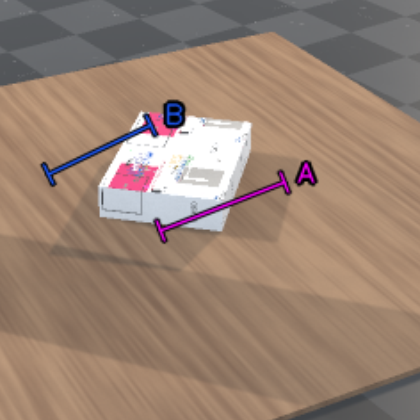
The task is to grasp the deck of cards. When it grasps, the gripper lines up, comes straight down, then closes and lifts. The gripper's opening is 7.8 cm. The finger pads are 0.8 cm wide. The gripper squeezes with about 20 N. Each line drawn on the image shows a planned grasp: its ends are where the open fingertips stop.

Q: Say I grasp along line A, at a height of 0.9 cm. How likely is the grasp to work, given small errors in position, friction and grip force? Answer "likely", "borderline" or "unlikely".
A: unlikely
